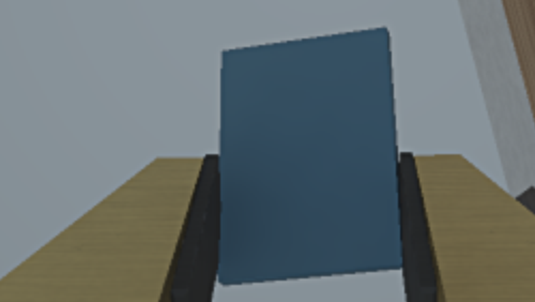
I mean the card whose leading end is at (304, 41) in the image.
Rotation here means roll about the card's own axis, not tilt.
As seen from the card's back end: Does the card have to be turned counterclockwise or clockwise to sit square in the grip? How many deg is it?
Clockwise, 15°

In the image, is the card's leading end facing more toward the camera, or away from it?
Away
